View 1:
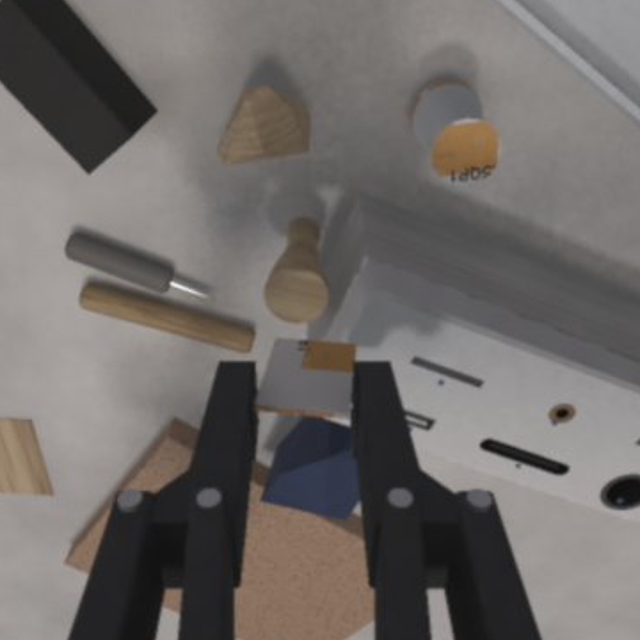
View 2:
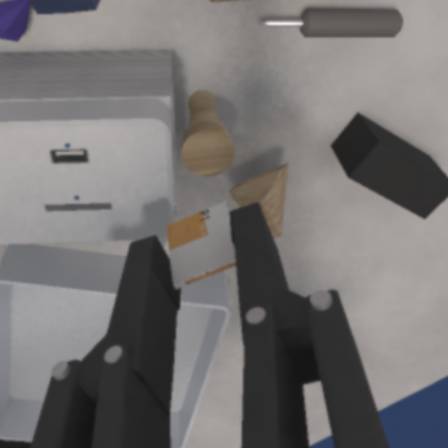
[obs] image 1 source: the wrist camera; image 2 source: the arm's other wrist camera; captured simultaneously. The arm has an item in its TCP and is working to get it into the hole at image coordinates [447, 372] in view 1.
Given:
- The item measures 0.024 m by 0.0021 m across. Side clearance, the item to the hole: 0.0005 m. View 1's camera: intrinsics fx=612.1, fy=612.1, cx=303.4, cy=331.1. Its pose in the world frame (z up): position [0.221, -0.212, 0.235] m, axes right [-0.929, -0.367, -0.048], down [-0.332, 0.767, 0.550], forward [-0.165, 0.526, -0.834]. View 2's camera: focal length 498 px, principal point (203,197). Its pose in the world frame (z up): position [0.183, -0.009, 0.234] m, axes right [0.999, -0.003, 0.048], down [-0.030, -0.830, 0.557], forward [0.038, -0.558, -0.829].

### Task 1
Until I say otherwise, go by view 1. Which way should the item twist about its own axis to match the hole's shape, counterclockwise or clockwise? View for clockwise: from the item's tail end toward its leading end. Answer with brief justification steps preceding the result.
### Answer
Across its leading end, its midline runs from (275,340) to (356,346)
Matched to the hole, that would run from (278,327) to (353,358)
So it's rolled about 22° counterclockwise
Final answer: Clockwise

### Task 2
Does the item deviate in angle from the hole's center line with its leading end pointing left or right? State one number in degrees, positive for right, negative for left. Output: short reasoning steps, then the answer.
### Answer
Leading end at (315,343)
30 mm back along its center line: (302,407)
If it were straight, that would be at (312,410)
The difference has a component of 9.5 px left
At about 3.91 px/mm, that's 9.5 / 3.91 = 2.4 mm
Its tail end leans asin(2.4 / 30) = 5° that way, so its leading end points right
Final answer: 5

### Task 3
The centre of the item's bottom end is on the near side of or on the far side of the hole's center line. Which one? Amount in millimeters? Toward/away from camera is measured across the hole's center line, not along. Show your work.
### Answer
View 1: leading end at (315,343), hole at (447,372)
View 2: leading end at (197,215), hole at (78,207)
Let g be the gap along the axis, d the offset away from view 1's camera, and s the offset to the right in view 1
s ≈ -38.8 mm
In view 1 it looks -16.5 mm out along the axis: 0.62 g + 0.78 d + 0.12 s = -16.5
In view 2 it looks -8.0 mm out along the axis: 0.59 g - 0.51 d + 0.63 s = -8.0
Solving: g = 8.7 mm, d = -22.1 mm
Final answer: Near side, 22.1 mm

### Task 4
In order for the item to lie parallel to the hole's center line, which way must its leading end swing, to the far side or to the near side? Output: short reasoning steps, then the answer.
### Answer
If it were straight, the item would be seen about 35° from end-on
It's seen about 34° from end-on
Its tail end leans 35 - 34 = 1° to the near side, so its leading end points to the far side
Final answer: Near side

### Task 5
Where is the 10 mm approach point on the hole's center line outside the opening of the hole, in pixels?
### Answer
(452,392)

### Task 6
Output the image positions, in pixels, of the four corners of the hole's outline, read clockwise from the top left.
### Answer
(414,355), (484,381), (479,388), (409,363)

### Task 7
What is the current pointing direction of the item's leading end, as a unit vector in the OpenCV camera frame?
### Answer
[0.13, -0.52, 0.84]

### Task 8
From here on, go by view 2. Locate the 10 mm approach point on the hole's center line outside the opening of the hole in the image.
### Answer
(74,223)

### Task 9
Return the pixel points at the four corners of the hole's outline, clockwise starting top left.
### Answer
(44,204), (111,202), (112,209), (45,211)

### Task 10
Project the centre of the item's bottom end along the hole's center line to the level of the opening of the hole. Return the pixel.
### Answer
(196,201)

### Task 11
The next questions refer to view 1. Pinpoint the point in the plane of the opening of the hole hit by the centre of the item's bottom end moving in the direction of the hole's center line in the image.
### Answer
(316,327)

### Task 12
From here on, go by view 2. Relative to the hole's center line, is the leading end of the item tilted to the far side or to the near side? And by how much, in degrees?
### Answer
Far side, 1 degree
